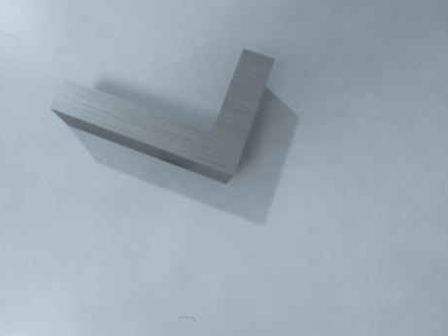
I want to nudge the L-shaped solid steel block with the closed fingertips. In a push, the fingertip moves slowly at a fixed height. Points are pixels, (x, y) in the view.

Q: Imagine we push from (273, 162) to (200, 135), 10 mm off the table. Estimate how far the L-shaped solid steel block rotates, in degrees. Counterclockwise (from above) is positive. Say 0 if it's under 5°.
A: 0
